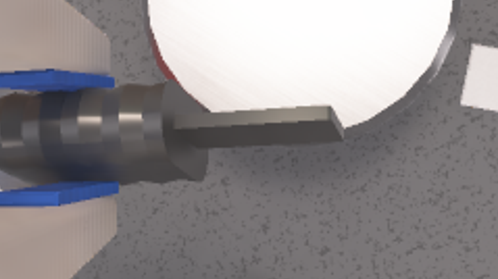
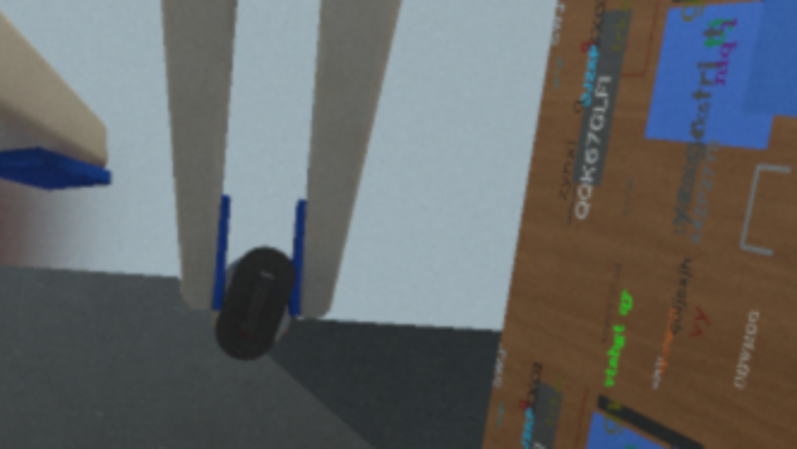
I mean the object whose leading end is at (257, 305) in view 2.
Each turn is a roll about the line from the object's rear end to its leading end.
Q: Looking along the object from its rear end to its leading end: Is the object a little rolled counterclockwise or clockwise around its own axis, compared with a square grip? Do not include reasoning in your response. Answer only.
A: Counterclockwise
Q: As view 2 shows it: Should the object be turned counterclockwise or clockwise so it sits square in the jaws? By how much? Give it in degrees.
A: 15 deg counterclockwise
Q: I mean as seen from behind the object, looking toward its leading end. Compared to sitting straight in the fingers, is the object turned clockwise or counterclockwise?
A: Counterclockwise
